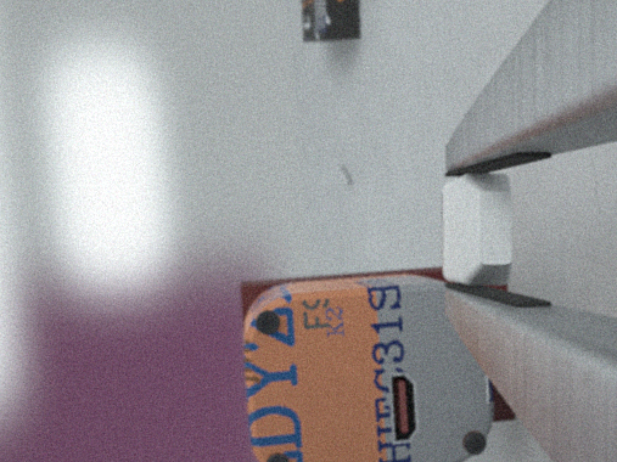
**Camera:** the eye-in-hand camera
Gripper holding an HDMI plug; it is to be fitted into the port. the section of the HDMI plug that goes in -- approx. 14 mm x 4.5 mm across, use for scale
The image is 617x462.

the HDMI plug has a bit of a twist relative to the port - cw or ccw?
cw
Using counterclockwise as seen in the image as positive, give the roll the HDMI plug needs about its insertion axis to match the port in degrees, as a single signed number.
4
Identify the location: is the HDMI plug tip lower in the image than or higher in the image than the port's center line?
Higher
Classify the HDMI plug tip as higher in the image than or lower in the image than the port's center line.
Higher
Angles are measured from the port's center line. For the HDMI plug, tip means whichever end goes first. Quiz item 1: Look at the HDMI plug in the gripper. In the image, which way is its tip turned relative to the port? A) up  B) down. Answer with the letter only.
B
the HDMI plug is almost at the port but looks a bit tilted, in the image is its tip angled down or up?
its tip is angled down.
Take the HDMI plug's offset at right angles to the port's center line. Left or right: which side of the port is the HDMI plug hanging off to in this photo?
right
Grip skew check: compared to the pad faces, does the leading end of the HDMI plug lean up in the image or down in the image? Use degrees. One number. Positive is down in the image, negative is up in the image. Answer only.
2
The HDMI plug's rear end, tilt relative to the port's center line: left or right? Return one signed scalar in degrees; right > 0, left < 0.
-4
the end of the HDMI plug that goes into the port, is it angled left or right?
right
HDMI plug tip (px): [454, 232]
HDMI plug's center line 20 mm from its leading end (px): [479, 229]
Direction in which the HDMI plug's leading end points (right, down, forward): [-0.10, 0.00, 1.00]
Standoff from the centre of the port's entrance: 2.95 cm
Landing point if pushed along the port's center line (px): [418, 232]
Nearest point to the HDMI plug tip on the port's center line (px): [436, 444]
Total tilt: 4°
